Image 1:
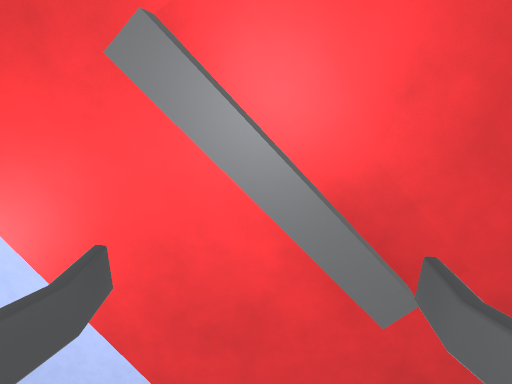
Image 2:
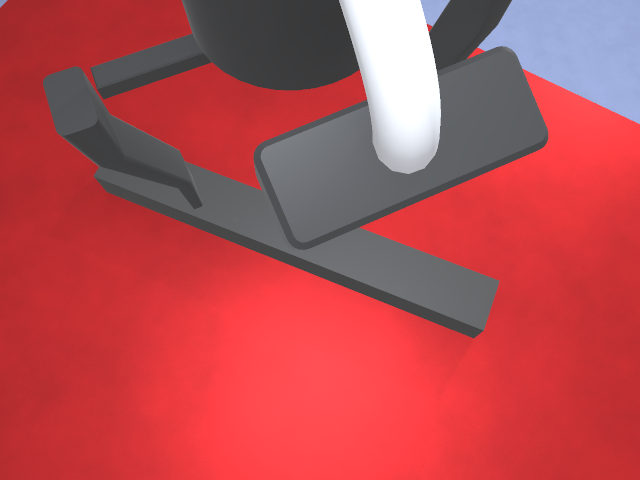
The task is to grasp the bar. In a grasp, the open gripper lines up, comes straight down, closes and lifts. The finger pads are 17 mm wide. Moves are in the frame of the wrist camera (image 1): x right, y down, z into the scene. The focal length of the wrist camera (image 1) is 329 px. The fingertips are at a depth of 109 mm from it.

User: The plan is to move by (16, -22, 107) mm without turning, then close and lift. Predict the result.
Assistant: The fingers miss it, and close on air.

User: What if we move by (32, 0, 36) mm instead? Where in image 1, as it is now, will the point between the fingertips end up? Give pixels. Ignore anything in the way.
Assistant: (332, 253)

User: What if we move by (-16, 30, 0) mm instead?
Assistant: (214, 363)
